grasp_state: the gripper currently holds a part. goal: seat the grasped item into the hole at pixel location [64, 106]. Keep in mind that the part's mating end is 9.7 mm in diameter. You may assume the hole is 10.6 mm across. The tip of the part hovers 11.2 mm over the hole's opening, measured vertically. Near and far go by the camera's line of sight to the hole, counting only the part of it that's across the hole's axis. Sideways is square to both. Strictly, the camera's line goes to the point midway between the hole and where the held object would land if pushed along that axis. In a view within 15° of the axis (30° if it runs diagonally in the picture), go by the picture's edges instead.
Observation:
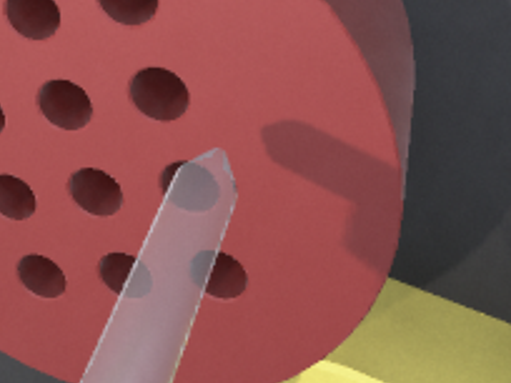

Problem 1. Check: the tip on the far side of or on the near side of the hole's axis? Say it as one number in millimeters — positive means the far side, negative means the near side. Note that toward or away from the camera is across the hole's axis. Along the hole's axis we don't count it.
-16.7
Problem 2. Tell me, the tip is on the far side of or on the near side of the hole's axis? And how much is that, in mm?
16.7 mm to the near side
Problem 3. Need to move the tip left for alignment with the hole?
yes
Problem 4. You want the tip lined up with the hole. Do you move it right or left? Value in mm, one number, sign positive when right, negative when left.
-26.4
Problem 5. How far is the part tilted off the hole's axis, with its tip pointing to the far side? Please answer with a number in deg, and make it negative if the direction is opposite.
-3
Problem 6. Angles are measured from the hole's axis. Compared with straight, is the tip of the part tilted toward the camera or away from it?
The tip is tilted 3° toward the camera.
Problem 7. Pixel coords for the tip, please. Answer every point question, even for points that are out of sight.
(218, 153)
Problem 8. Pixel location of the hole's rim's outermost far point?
(53, 126)
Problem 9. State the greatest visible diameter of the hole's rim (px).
58
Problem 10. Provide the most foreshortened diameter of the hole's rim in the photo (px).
45
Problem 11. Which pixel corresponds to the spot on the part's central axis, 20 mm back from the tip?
(185, 236)
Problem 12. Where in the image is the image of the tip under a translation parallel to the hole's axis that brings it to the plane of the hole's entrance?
(233, 118)
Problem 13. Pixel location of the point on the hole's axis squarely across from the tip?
(40, 138)
